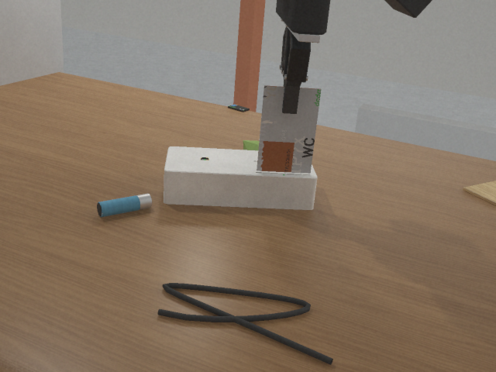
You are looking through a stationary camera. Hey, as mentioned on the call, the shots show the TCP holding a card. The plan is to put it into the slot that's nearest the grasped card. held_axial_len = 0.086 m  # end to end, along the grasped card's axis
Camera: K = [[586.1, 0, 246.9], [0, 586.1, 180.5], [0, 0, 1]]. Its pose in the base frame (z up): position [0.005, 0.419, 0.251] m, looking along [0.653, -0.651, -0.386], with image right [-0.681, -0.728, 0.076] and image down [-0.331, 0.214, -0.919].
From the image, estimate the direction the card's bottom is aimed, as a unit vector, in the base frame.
[0.00, 0.00, -1.00]

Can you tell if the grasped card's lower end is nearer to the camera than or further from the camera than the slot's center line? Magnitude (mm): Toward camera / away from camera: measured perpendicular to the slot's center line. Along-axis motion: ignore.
Unclear from this view: probably between 4 mm nearer and 8 mm further. A closer look or another angle would help.

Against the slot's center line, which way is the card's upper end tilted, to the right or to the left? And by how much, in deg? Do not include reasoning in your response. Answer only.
0.0°

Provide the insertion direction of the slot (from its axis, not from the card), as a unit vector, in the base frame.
[0.00, 0.00, -1.00]

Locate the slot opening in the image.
(283, 173)

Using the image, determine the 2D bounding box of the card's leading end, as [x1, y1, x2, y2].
[257, 170, 309, 173]

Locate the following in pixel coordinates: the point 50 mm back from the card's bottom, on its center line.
(288, 124)

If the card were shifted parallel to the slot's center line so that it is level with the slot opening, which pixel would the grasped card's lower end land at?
(283, 173)

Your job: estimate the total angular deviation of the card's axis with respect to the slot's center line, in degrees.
0.0°
